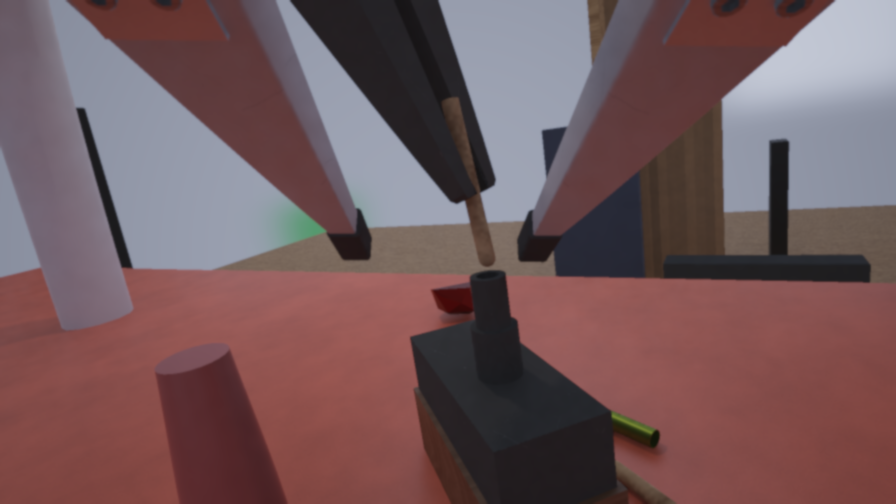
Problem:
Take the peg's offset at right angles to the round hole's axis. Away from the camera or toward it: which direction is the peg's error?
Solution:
Away from the camera.
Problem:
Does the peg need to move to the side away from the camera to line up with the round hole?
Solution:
No
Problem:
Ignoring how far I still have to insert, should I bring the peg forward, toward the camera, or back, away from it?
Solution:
I should bring it forward.
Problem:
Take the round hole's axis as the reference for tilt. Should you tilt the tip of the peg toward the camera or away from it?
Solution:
away
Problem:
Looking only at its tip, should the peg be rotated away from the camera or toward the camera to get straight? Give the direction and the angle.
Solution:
Away from the camera, 9°
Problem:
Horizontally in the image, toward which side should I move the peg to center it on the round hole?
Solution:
The left.
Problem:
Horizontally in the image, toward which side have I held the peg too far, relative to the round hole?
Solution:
The right.
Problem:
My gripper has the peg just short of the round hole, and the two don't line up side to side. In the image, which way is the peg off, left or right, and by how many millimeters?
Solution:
Right, 0.9 mm
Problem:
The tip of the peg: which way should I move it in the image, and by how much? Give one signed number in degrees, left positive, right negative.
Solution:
6°
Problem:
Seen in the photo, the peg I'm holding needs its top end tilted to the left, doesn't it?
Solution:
No
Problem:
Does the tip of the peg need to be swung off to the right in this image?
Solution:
No.
